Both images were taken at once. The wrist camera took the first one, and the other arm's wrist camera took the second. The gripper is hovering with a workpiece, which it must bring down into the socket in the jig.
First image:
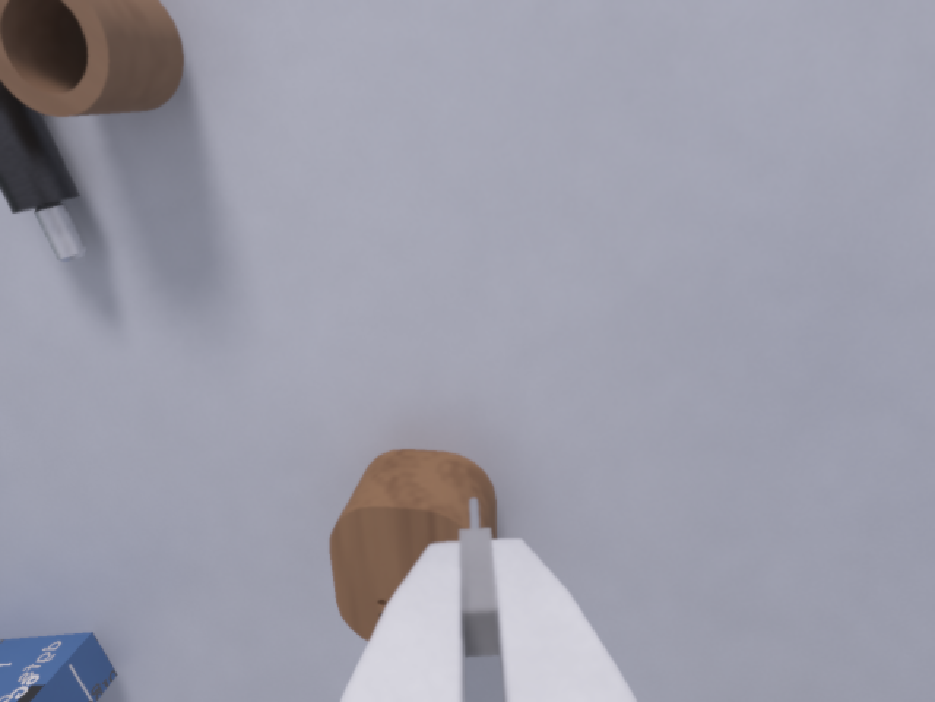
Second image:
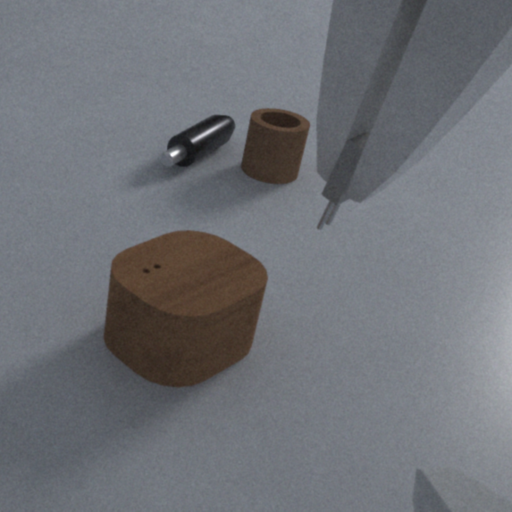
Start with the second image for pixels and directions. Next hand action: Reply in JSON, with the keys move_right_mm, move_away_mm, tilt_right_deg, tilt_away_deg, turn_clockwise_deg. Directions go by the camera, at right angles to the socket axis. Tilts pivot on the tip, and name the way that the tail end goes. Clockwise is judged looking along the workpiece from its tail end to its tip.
{"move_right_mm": -37.3, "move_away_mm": -16.1, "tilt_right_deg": -8, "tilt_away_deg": 7, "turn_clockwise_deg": 1}
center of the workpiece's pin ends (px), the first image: [474, 510]
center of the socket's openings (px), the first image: [382, 610]
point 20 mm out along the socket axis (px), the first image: [349, 696]
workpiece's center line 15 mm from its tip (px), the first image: [477, 579]
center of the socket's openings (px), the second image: [151, 268]
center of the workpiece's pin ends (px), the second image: [323, 225]
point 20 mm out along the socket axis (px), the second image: [162, 193]
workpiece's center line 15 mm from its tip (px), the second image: [348, 175]
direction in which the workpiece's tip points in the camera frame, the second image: [-0.22, 0.73, 0.64]
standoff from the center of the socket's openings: 11 mm
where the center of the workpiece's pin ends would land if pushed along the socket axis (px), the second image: [312, 265]
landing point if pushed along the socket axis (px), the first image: [484, 470]
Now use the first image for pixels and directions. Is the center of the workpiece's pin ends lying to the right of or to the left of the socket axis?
right
